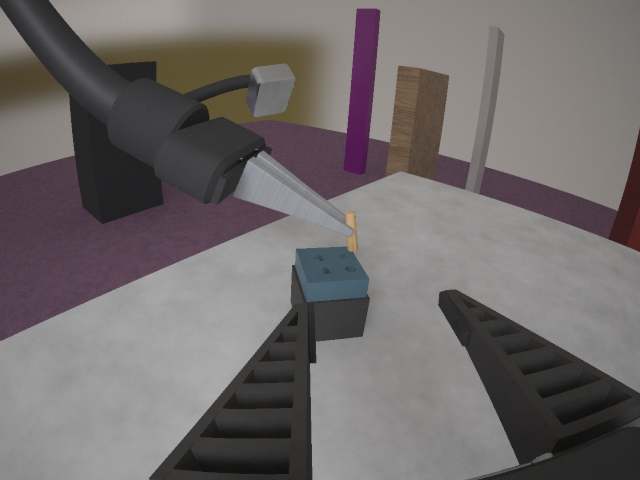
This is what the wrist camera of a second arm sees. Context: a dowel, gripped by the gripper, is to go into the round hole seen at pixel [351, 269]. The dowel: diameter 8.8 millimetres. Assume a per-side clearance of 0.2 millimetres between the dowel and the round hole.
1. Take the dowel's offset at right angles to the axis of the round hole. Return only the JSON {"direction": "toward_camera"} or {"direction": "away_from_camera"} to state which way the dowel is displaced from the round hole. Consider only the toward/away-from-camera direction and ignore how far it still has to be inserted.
{"direction": "away_from_camera"}

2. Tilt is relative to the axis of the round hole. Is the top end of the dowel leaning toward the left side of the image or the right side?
Left side

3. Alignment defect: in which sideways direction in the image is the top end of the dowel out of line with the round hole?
Left

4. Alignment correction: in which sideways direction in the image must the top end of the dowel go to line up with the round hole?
Right
